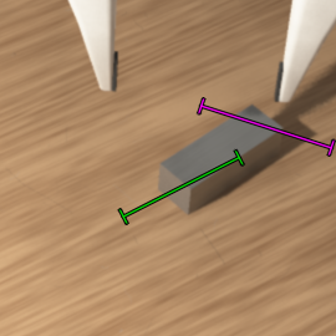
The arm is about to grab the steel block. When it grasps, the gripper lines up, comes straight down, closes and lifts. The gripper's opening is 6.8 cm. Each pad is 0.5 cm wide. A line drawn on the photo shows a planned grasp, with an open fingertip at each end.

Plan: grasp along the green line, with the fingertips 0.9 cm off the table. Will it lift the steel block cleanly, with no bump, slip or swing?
No
